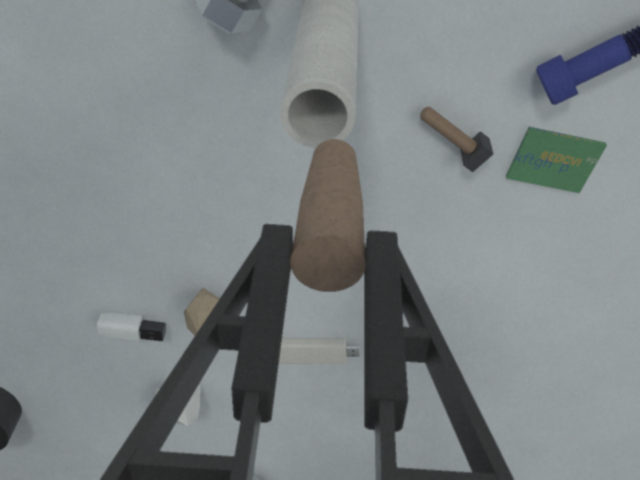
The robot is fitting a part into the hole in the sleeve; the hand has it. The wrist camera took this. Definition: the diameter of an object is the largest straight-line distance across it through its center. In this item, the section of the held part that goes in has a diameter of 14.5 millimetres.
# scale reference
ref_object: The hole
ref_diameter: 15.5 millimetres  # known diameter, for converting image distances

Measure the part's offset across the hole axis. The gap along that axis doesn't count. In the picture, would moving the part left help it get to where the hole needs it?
Yes

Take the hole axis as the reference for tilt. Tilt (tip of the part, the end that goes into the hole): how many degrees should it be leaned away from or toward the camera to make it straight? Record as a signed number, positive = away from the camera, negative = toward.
-2°

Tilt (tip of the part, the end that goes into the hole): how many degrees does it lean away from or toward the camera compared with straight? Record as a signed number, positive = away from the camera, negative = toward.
2°

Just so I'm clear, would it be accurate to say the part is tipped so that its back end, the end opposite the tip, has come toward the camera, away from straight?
Yes

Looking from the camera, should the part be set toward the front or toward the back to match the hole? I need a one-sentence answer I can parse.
It should be set toward the front.

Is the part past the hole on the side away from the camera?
Yes

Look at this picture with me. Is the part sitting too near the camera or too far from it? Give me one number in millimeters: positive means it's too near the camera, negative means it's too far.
-6 mm
